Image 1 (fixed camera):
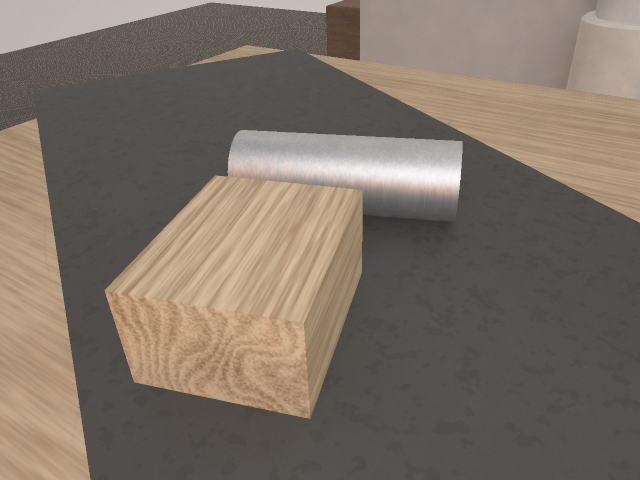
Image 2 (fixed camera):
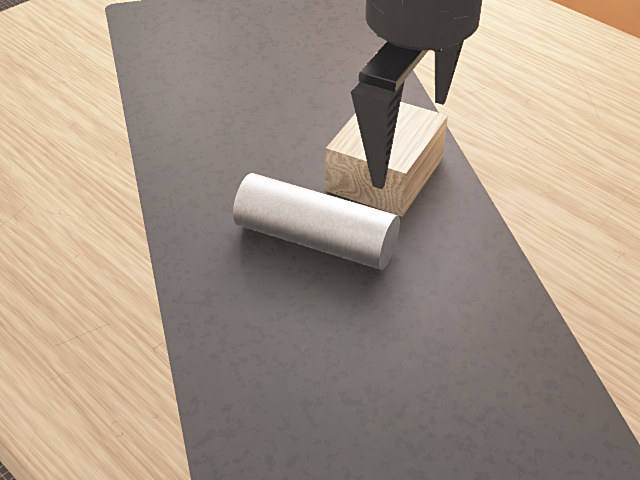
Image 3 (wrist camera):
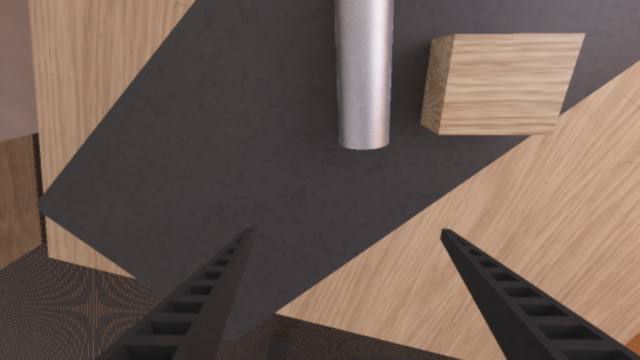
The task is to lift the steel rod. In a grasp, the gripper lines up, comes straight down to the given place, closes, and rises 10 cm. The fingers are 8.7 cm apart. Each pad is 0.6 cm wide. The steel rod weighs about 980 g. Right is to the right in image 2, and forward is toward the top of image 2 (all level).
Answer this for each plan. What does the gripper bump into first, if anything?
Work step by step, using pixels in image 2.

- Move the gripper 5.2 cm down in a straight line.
Path of the gripper's tip: (411, 141) to (405, 210)
Height above the table: 12.2 cm to 7.0 cm
Nothing is in the way.
Answer: Nothing
